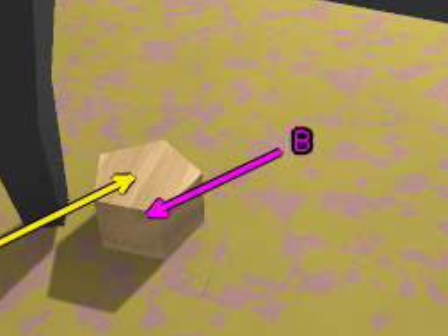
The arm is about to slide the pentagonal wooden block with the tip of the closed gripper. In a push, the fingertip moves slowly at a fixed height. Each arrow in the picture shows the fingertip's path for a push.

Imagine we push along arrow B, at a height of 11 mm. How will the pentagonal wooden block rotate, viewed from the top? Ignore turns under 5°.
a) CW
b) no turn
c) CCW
a
